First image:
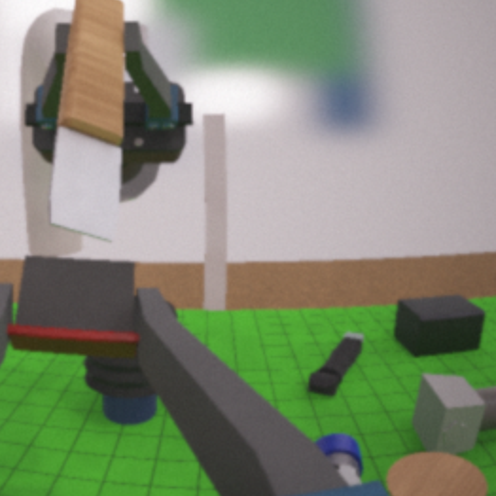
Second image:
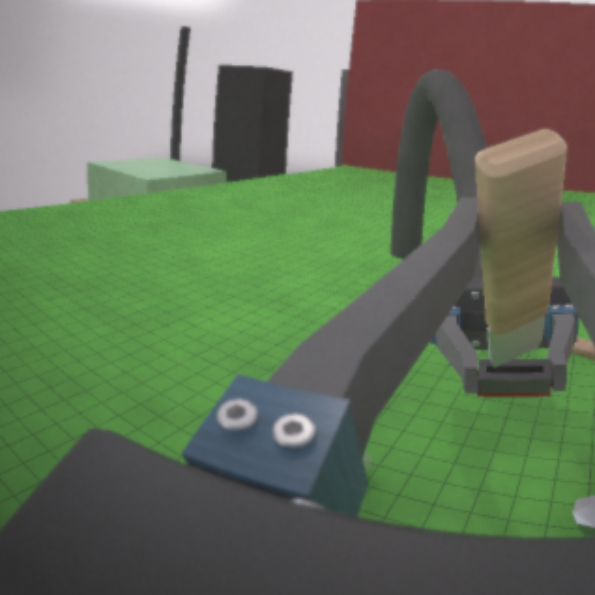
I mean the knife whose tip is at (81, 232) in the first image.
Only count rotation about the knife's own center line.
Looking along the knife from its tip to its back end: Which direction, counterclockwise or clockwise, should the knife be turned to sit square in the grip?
Counterclockwise
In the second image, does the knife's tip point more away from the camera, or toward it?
Away
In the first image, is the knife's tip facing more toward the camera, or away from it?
Toward
